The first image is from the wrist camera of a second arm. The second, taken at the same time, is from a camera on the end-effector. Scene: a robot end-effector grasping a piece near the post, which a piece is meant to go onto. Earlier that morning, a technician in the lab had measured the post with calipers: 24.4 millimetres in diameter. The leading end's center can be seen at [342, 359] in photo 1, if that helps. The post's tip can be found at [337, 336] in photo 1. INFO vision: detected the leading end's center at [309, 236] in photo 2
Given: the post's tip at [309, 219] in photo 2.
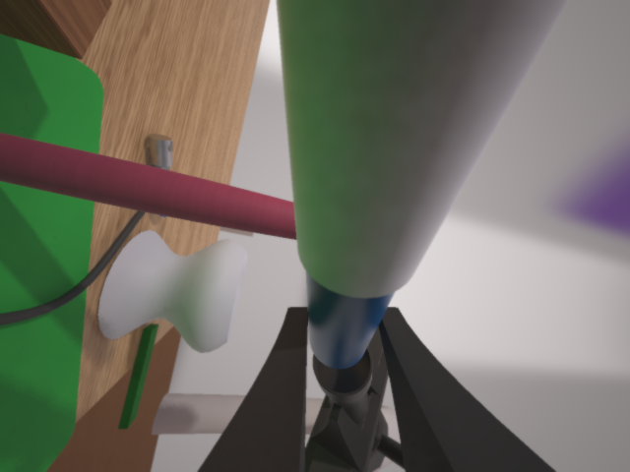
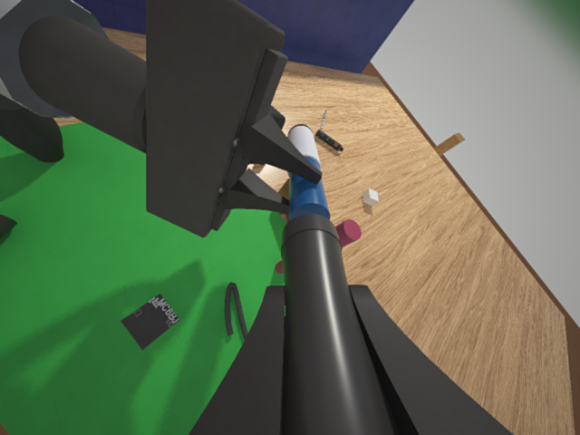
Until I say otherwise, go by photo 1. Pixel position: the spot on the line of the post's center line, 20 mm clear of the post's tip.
[334, 351]
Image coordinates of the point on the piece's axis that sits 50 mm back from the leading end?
[347, 389]
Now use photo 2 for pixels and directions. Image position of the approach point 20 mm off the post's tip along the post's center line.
[313, 244]
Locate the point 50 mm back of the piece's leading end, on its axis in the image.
[322, 338]
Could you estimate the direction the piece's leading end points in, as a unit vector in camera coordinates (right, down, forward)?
[-0.01, -0.55, 0.84]
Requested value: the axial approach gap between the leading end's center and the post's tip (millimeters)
18.4 mm
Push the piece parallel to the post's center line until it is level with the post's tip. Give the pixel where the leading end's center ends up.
[306, 213]
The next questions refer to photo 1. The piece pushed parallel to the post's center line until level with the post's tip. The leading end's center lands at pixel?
[345, 346]
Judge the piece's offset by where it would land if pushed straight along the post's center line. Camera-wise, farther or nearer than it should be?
Nearer
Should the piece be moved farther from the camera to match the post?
Yes
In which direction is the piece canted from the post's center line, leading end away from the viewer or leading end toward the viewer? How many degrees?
away, 1°
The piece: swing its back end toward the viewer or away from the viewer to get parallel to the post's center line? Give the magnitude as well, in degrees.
away, 1°
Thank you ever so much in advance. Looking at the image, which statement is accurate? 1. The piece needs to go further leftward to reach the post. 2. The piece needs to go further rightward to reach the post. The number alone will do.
1
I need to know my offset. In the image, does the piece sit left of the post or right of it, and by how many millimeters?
Right of it, 4.3 mm
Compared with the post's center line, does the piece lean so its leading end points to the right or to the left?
left
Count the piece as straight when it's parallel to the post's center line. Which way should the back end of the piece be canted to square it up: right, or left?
It should be canted left.
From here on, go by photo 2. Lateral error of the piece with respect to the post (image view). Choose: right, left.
Left
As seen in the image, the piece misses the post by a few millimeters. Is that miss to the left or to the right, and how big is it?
To the left, 1.6 mm
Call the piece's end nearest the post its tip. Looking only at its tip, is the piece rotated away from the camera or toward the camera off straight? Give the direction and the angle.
Away from the camera, 9°
